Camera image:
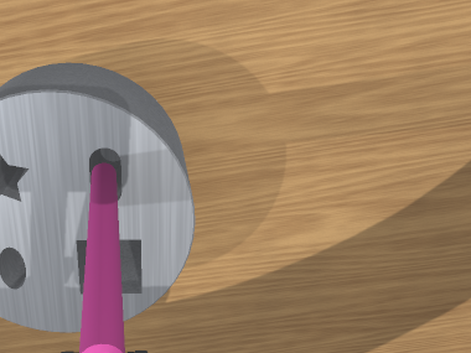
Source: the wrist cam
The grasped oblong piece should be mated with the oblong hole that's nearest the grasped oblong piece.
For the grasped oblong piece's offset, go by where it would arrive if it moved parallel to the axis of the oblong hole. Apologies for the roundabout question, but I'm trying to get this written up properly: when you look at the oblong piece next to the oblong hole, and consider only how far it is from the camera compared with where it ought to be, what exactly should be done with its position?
Move it closer to the camera
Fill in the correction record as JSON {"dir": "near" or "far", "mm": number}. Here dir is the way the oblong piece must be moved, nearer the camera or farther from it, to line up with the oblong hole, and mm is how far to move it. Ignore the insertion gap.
{"dir": "near", "mm": 2.9}
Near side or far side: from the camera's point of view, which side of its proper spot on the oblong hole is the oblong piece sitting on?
Far side
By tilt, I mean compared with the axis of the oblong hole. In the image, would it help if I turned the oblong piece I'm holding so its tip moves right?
Yes
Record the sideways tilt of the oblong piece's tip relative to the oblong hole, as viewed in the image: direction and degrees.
Left, 4°
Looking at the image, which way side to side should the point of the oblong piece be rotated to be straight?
Right
